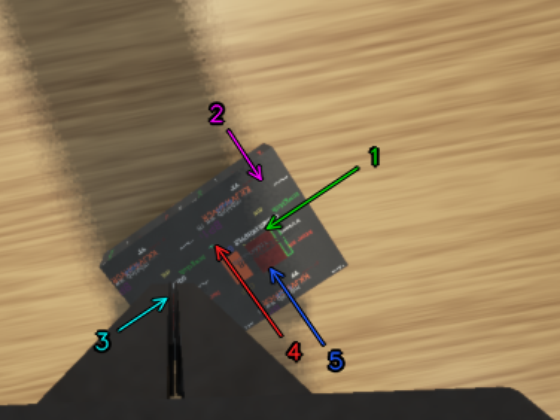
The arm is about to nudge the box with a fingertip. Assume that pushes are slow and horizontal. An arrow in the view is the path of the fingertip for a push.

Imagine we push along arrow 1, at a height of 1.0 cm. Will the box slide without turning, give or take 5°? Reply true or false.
true

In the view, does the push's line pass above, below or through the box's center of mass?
Through it

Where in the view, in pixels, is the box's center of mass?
[222, 259]

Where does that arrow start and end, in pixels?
From [357, 168] to [267, 228]
